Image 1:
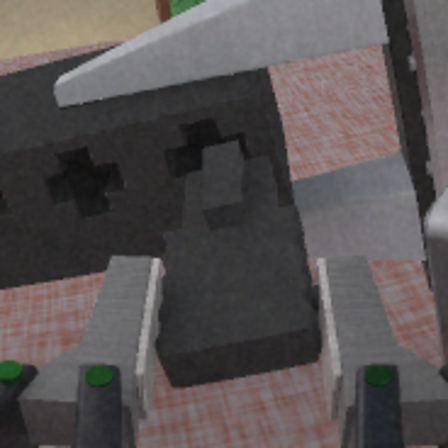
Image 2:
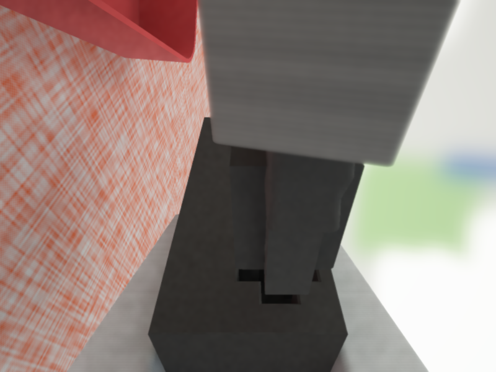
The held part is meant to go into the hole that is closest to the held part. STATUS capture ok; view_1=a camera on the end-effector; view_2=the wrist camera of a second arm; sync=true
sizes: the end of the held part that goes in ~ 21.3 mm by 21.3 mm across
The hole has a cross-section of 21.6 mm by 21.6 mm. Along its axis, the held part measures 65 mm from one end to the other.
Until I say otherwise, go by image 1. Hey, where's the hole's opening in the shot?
(208, 157)
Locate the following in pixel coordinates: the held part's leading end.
(231, 177)
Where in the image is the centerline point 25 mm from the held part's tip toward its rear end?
(233, 235)
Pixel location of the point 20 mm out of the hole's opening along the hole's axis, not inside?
(206, 197)
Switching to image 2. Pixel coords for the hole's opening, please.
(276, 265)
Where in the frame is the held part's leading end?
(282, 253)
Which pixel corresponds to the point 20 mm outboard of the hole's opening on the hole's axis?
(281, 214)
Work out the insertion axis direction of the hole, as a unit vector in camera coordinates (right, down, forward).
[0.00, 0.78, 0.63]
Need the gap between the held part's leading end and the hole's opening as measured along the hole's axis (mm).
13.4
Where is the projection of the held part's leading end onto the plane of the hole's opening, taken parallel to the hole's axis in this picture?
(278, 286)
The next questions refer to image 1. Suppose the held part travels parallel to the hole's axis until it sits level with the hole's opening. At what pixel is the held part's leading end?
(230, 151)
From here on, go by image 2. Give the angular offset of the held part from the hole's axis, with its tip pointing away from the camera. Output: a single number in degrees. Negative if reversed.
0.9
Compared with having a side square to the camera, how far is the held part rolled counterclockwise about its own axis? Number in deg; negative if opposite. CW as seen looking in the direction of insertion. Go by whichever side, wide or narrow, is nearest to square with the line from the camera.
9.8
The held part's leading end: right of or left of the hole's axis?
Right
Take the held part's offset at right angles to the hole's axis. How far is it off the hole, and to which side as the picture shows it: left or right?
1.1 mm to the right
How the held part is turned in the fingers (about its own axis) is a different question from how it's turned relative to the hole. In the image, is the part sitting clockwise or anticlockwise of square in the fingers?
anticlockwise
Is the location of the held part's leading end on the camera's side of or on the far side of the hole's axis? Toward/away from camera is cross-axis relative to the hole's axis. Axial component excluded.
Camera's side
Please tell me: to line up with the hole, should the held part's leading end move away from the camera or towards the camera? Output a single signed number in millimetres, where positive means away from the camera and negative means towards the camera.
6.3
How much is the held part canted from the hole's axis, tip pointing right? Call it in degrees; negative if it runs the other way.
0.2
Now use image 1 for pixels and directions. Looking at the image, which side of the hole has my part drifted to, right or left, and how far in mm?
Right, 6.1 mm
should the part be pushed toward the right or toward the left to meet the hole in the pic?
toward the left
